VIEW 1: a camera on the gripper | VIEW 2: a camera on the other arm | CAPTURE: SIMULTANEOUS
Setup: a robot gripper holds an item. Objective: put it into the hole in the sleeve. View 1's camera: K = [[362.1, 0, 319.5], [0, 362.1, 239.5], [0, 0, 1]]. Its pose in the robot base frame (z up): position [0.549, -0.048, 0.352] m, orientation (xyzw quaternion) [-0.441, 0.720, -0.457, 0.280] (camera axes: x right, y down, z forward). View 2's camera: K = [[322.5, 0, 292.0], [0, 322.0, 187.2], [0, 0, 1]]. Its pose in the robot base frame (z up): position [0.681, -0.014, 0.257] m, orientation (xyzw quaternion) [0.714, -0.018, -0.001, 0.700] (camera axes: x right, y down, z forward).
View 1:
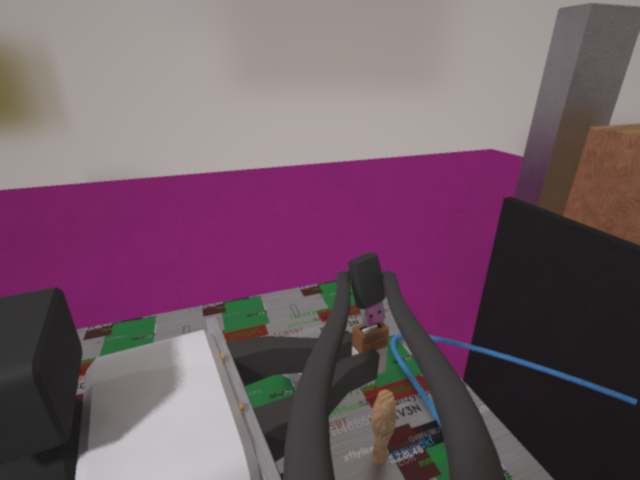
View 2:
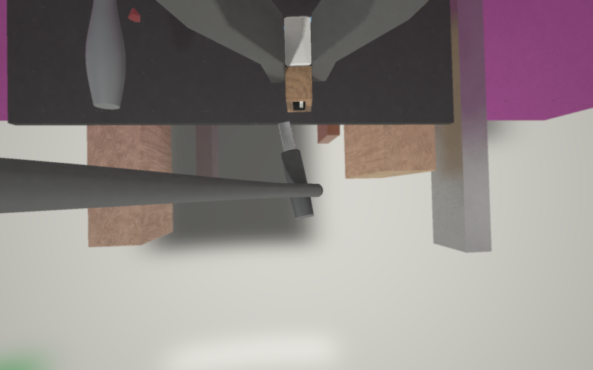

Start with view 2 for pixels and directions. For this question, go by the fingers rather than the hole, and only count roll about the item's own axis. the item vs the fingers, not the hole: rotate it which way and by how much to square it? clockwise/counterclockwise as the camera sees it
clockwise, 31°

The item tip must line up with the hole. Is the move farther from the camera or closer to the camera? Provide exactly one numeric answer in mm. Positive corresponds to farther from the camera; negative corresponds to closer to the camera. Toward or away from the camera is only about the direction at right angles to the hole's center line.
2.0

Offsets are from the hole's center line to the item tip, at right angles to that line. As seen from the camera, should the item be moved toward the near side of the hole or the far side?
far

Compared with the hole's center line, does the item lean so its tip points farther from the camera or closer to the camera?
farther

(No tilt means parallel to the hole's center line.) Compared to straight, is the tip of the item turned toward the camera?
No

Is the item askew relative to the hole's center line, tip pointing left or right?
left

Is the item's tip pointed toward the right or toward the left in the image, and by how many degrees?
Toward the left, 11°

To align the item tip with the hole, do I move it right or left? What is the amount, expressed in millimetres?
5.9 mm right
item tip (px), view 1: (374, 321)
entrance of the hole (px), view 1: (370, 327)
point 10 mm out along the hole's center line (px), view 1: (371, 313)
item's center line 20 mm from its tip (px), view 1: (368, 288)
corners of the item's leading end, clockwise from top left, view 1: (363, 324), (380, 315), (386, 318), (367, 328)
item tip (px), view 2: (285, 127)
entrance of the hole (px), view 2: (299, 106)
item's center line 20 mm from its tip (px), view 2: (295, 174)
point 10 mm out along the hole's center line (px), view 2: (299, 130)
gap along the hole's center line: 9.1 mm
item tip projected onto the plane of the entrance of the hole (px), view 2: (284, 105)
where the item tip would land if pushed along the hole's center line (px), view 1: (373, 335)

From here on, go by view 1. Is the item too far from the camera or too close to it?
Too close to the camera, by 6.0 mm.

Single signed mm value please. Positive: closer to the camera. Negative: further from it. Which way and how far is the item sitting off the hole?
6.0
